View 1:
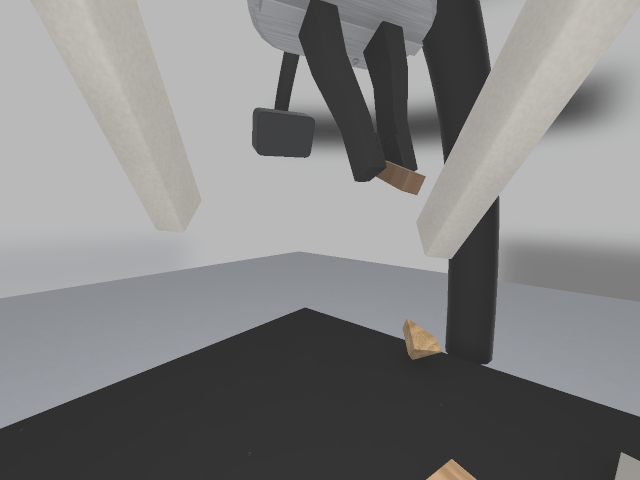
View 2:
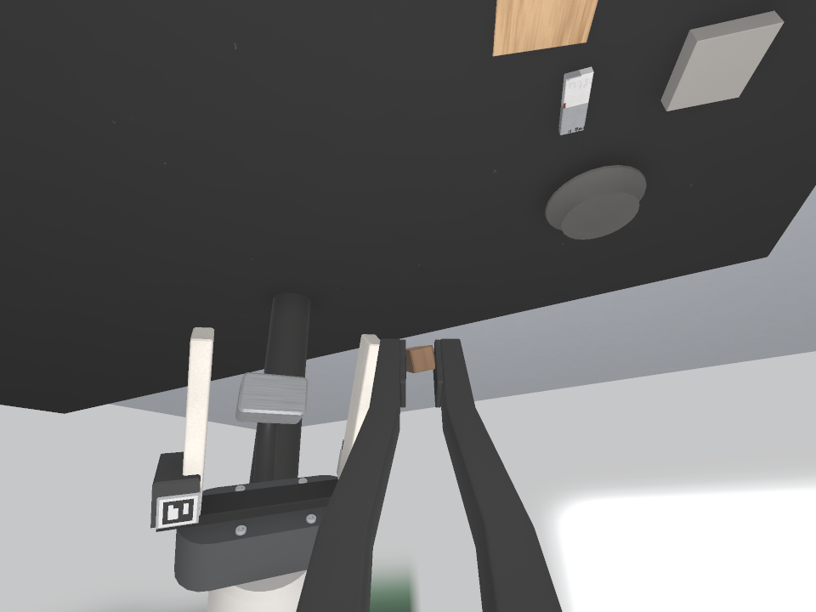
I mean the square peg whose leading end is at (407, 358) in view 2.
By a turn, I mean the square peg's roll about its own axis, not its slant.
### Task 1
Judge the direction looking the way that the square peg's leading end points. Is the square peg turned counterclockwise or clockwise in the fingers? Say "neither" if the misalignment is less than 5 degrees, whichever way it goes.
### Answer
Counterclockwise
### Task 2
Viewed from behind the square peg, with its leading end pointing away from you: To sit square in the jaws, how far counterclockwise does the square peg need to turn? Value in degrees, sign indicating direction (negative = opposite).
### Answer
-11
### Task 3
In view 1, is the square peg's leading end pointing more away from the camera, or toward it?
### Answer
Toward
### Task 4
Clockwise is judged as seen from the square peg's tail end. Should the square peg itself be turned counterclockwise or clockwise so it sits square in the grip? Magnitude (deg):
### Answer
Clockwise, 11 degrees
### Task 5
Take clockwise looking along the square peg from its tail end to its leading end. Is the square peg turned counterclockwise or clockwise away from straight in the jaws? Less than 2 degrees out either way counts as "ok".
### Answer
Counterclockwise
